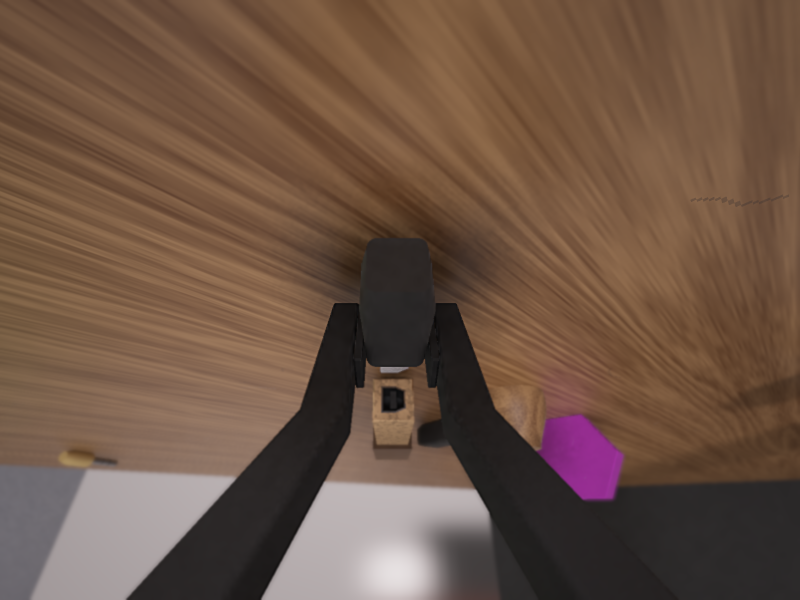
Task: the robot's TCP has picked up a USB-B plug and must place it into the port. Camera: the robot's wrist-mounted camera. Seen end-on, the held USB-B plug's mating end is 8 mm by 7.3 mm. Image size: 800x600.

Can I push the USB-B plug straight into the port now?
Yes. It's lined up and straight, so push it straight in.
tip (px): (394, 358)
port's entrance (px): (393, 399)
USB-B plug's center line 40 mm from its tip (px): (397, 266)
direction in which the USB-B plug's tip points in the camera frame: [0.00, 0.53, 0.85]
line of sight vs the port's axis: 16°
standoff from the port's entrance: 39 mm
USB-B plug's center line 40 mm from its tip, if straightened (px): (397, 266)
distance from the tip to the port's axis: 0 mm
